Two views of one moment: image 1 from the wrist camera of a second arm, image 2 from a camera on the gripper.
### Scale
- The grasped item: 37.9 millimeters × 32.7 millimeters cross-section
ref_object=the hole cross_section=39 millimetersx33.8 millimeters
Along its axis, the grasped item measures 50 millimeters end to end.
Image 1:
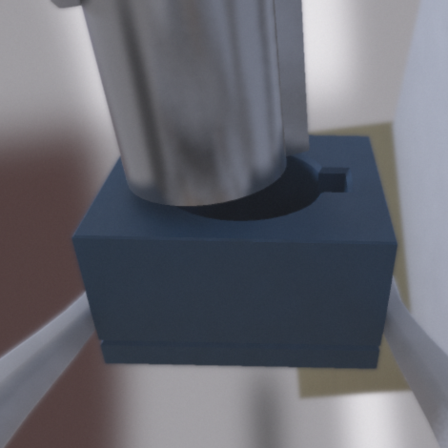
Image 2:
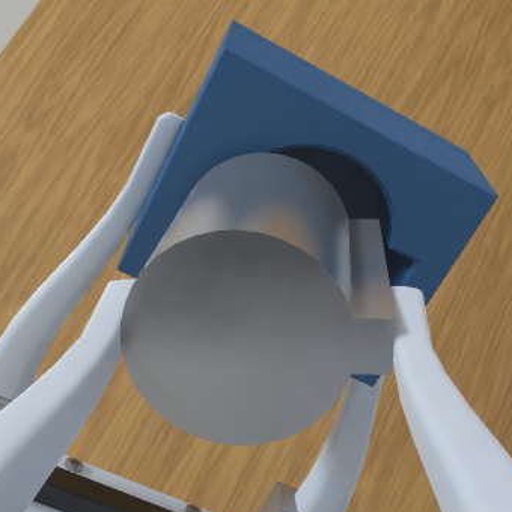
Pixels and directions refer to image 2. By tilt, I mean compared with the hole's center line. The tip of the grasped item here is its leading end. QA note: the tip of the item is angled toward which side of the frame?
Right

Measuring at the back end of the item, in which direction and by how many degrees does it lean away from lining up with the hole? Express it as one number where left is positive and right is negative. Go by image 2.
+3°

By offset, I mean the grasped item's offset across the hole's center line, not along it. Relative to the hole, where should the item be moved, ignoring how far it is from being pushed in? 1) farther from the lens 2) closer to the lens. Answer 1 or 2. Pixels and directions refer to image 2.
1

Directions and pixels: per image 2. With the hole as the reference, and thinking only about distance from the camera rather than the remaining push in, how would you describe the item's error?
Closer to the camera than the target

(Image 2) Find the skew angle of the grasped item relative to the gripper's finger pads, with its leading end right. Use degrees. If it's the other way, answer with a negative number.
0

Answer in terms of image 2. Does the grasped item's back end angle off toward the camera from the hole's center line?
Yes

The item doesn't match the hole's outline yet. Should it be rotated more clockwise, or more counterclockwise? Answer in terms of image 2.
It should be rotated more clockwise.

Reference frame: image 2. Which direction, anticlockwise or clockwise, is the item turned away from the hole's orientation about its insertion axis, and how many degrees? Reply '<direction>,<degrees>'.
anticlockwise,28
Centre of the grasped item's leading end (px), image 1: [207, 168]
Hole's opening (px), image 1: [244, 177]
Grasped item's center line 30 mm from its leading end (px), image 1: [181, 7]
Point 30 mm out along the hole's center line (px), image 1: [239, 26]
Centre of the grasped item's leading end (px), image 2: [265, 238]
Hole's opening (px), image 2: [305, 233]
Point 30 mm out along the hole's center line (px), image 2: [311, 299]
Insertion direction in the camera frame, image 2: [-0.05, -0.46, 0.89]
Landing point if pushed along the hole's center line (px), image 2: [265, 231]
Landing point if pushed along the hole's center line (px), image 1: [208, 183]

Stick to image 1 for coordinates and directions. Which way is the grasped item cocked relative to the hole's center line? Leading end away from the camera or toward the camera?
Toward

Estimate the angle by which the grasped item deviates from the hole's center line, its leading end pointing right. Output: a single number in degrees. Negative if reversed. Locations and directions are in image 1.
5
